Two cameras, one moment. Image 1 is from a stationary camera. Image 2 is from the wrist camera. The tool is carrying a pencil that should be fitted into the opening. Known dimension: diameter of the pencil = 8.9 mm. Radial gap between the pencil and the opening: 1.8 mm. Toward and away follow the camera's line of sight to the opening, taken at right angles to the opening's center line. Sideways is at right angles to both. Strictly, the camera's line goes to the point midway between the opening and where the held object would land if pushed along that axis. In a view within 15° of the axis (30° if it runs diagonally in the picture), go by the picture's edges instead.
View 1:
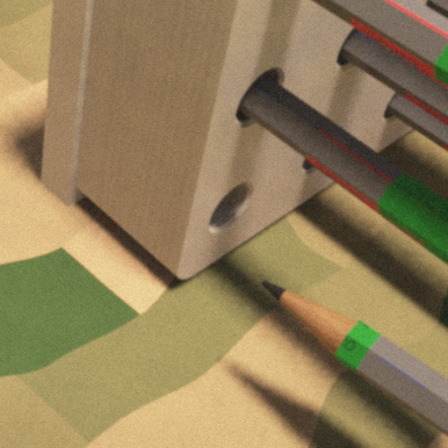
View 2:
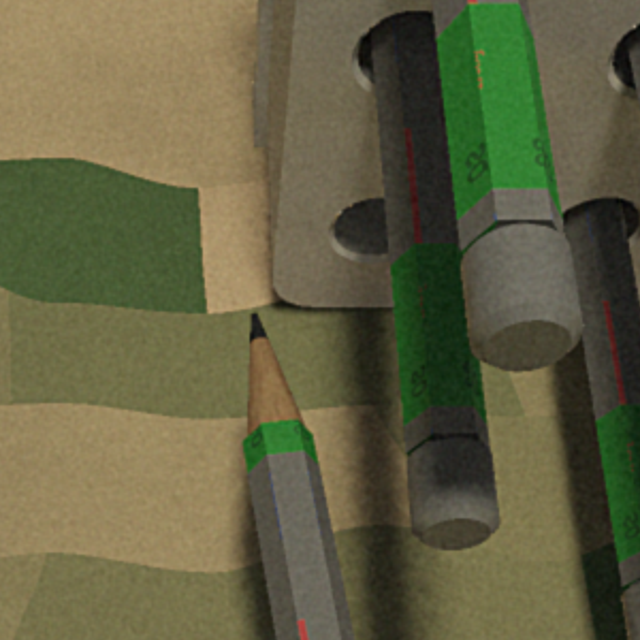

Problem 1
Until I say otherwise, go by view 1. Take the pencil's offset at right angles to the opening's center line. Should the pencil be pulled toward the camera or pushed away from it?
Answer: pushed
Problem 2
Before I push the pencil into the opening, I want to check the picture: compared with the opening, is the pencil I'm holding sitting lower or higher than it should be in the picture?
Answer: lower
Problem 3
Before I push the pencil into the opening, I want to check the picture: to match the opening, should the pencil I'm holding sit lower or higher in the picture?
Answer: higher
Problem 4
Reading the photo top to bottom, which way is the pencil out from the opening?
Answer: Toward the bottom
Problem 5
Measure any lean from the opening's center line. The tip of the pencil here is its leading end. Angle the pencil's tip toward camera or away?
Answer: away
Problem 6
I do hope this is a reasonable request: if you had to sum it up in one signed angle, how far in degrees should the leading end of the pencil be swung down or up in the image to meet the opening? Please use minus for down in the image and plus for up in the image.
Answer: +6°
